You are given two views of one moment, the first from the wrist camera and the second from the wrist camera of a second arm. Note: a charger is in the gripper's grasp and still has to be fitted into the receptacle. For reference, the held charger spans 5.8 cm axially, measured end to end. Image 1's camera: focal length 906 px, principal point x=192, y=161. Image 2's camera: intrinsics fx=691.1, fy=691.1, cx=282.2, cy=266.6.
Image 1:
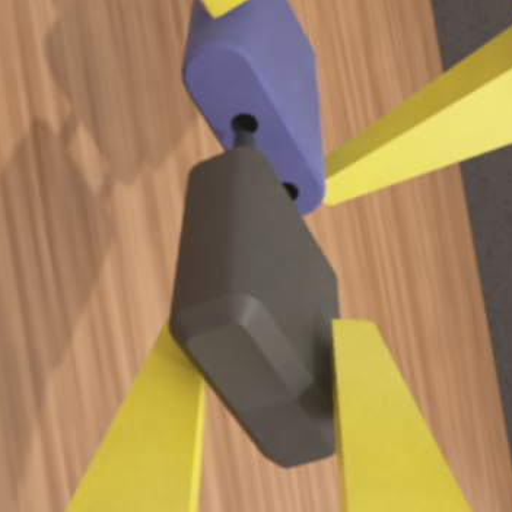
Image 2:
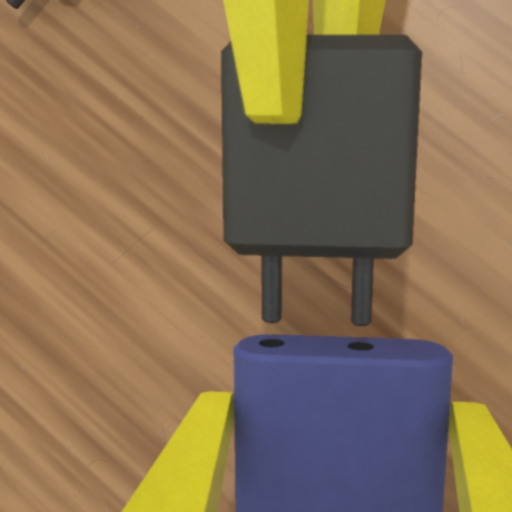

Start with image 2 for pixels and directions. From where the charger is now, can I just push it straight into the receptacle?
Yes. It's lined up and straight, so slide it straight in.

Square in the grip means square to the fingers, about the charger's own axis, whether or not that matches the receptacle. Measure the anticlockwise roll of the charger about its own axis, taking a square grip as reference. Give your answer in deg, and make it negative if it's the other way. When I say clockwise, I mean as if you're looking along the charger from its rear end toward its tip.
26
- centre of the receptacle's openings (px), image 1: x=265, y=159
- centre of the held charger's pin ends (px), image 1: x=265, y=174
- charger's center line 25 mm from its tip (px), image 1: x=264, y=256
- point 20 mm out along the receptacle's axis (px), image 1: x=264, y=220
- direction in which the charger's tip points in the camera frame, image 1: [0.07, -0.58, 0.81]
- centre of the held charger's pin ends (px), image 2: x=316, y=322
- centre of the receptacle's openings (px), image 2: x=315, y=344
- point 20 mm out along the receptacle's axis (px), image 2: x=317, y=253
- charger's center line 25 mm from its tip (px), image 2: x=318, y=205
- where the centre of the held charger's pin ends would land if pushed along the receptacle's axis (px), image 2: x=315, y=344
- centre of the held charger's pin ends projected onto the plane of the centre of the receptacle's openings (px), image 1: x=265, y=159
